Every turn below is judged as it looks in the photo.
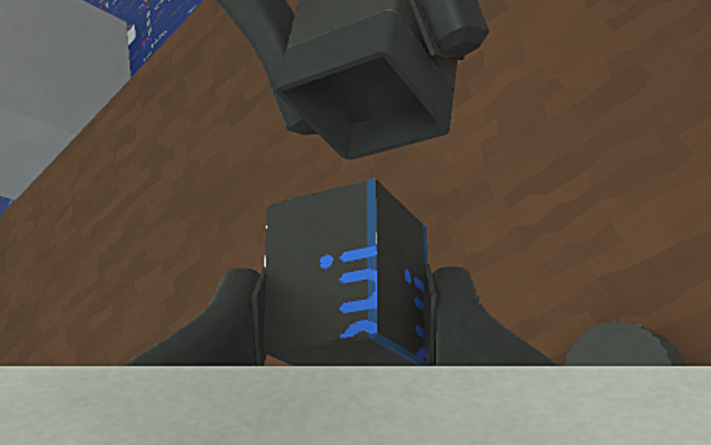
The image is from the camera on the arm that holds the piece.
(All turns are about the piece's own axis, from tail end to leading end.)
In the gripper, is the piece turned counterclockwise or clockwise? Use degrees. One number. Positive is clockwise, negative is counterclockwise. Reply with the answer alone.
-26

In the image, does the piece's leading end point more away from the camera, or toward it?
away
